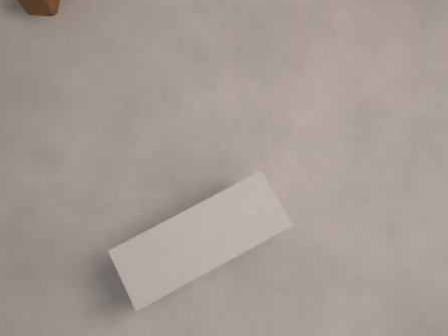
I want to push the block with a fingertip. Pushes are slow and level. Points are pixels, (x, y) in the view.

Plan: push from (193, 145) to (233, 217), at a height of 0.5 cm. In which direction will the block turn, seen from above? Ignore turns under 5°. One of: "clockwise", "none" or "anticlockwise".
clockwise
